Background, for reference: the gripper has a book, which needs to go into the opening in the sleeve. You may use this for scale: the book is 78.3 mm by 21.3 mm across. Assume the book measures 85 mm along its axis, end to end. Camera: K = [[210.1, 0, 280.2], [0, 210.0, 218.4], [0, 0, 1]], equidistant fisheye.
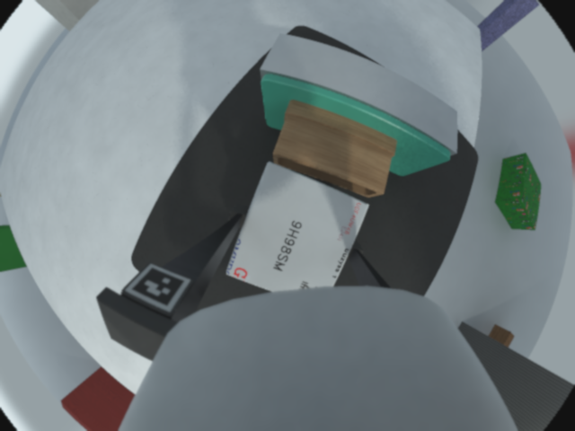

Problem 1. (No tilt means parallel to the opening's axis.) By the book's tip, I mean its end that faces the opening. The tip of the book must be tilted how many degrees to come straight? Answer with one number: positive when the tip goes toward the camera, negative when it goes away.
-5°
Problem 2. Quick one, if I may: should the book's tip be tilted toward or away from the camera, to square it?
Away
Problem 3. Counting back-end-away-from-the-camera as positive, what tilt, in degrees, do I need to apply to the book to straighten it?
-5 degrees
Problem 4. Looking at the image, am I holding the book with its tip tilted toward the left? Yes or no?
No
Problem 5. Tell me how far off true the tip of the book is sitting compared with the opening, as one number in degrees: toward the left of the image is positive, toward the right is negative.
-4°
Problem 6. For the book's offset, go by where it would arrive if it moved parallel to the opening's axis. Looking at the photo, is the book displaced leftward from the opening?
Yes
